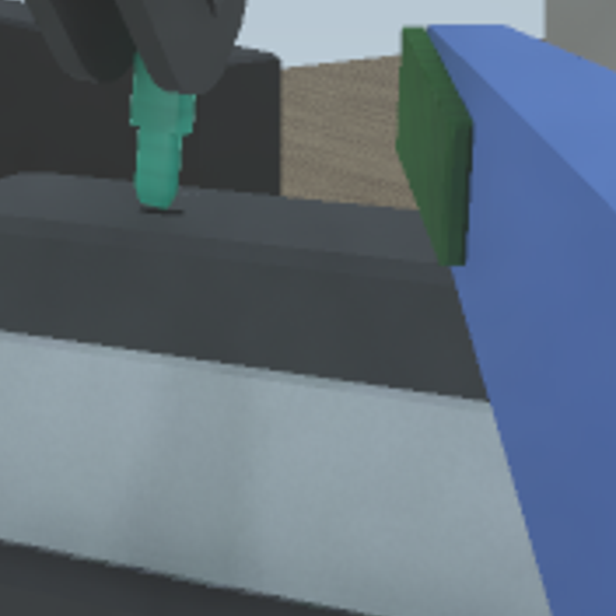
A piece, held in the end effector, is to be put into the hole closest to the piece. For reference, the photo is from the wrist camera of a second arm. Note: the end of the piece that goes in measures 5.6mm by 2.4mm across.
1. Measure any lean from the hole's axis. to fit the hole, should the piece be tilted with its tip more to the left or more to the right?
right

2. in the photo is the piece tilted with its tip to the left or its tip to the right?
left

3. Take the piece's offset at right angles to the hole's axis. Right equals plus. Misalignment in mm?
-1 mm

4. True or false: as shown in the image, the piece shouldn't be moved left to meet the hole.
True
